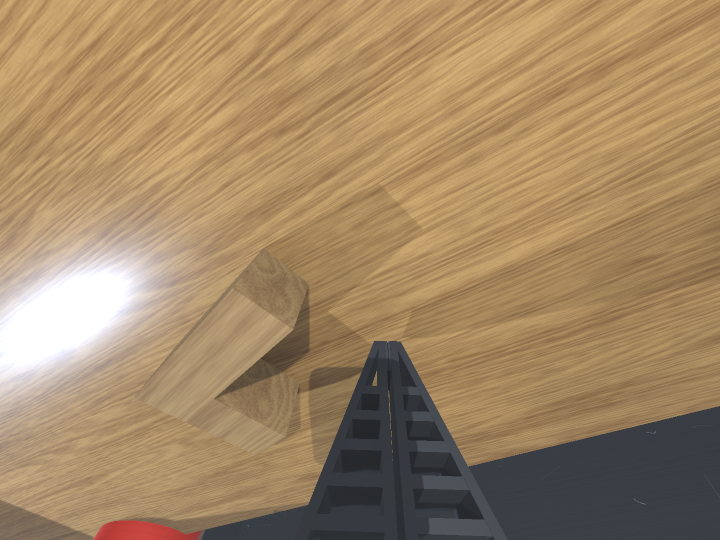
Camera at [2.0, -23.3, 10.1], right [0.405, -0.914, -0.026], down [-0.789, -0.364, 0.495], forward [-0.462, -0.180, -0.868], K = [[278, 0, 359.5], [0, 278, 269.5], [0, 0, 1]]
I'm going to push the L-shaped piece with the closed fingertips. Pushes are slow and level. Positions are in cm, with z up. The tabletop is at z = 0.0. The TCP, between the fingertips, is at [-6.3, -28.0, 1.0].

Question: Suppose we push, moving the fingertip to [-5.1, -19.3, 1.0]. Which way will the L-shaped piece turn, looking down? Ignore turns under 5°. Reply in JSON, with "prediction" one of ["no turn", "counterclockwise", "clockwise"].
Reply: {"prediction": "counterclockwise"}

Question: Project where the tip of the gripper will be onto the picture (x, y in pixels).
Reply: [193, 259]

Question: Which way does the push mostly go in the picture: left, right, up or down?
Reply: left

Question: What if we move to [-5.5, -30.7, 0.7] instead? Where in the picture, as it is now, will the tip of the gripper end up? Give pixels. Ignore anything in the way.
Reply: [444, 353]

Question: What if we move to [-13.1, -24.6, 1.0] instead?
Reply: [273, 413]

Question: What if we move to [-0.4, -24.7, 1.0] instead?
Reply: [374, 206]
